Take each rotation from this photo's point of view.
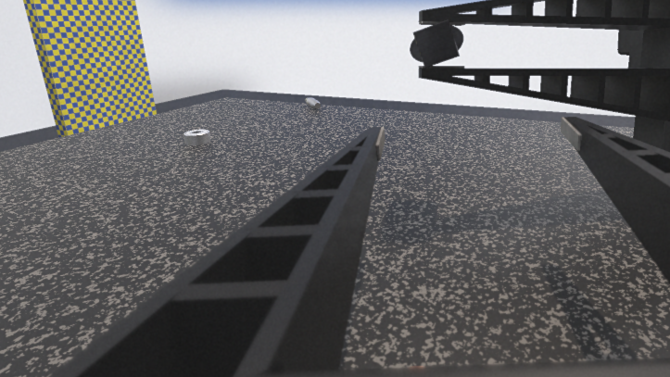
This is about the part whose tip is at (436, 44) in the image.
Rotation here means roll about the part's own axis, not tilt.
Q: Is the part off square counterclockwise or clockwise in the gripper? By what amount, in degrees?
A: Counterclockwise, 19°
